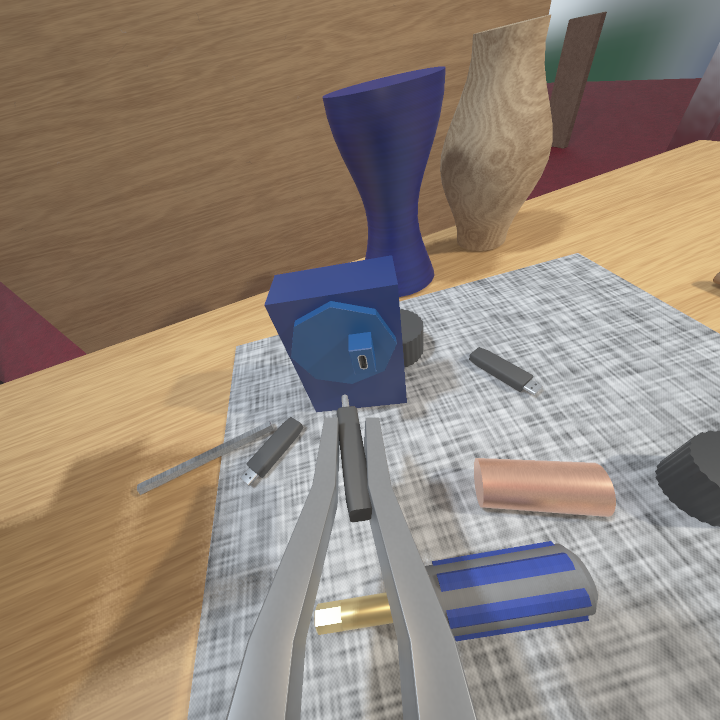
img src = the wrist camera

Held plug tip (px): [344, 401]

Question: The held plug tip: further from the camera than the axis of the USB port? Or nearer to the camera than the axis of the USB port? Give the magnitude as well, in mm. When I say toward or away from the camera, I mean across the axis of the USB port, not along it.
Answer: 0.3 mm further
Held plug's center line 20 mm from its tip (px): [351, 445]
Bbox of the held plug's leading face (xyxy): [341, 394, 347, 407]

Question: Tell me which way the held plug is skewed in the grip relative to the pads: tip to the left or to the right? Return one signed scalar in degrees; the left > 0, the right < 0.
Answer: 7.4
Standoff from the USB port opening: 20.8 mm

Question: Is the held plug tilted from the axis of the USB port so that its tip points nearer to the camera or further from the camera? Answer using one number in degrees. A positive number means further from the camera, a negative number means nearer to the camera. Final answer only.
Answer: 3.4

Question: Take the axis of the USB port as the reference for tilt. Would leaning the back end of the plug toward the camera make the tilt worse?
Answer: Yes

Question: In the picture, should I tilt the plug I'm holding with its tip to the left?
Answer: No

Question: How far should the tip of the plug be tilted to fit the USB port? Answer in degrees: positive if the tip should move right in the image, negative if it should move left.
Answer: +7.4°
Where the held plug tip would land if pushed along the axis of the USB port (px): [345, 362]
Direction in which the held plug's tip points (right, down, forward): [-0.13, -0.67, 0.73]
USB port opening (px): [362, 362]
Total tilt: 8.2 degrees
